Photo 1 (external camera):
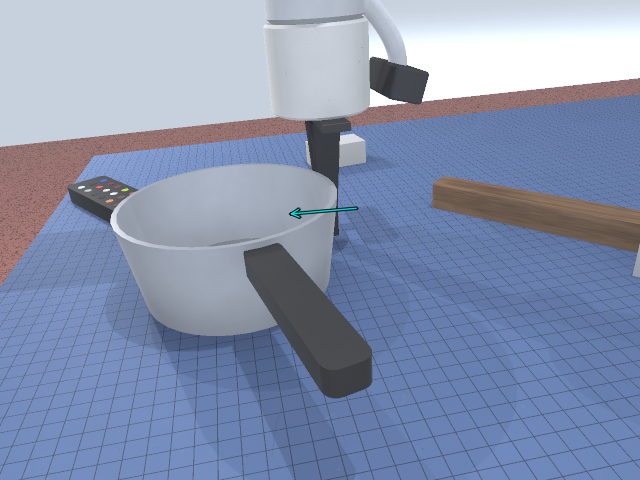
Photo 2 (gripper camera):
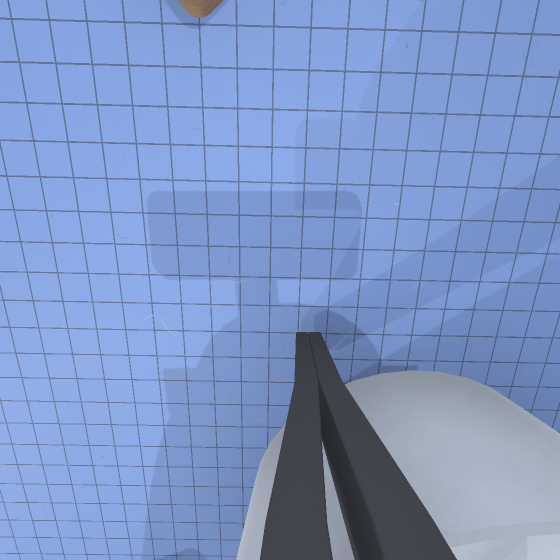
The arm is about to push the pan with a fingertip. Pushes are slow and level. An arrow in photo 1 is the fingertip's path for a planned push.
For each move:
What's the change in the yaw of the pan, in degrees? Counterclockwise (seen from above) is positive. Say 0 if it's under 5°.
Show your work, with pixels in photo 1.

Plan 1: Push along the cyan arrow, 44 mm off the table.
Center of mass: (237, 255)
Path: (356, 208) to (291, 213)
Looking along the push, its line passes 19 mm right of the center of mass.
Pushing on the right turns it counterclockwise.
Answer: 8
